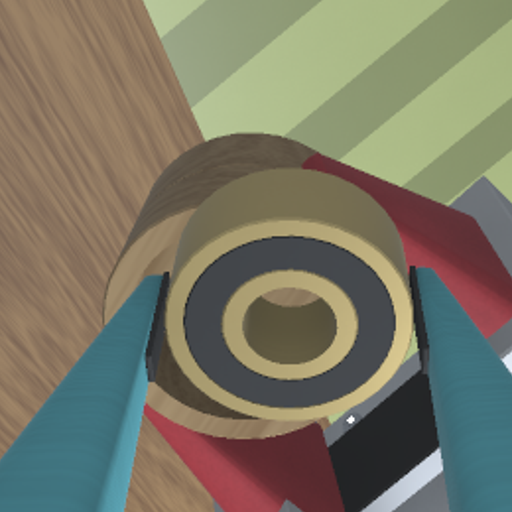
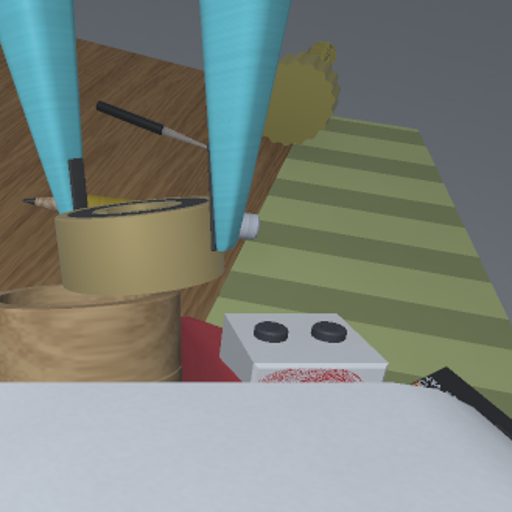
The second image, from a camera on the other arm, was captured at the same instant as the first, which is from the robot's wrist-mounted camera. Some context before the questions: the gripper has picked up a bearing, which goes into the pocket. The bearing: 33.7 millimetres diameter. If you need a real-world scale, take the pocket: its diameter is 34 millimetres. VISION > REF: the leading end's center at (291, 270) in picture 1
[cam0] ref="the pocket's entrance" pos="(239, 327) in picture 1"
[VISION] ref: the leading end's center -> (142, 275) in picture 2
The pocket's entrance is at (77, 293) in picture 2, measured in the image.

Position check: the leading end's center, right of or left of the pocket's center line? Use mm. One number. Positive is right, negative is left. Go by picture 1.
6
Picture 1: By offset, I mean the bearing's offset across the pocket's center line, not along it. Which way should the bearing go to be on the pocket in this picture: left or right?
left
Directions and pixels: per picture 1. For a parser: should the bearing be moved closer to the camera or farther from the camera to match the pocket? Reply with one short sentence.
It should be moved farther from the camera.
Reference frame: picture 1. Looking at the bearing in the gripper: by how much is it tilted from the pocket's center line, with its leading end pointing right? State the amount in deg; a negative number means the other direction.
-2.7
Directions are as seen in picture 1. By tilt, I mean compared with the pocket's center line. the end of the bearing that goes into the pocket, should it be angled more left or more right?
right
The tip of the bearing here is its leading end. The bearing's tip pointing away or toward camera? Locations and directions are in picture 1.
toward
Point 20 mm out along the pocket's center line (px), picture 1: (225, 400)
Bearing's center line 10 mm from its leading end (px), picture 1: (290, 309)
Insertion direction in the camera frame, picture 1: [0.00, -0.43, 0.90]
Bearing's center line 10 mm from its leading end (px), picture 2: (138, 227)
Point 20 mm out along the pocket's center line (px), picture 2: (71, 194)
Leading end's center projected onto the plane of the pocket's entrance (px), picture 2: (142, 288)
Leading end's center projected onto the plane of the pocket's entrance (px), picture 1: (292, 262)
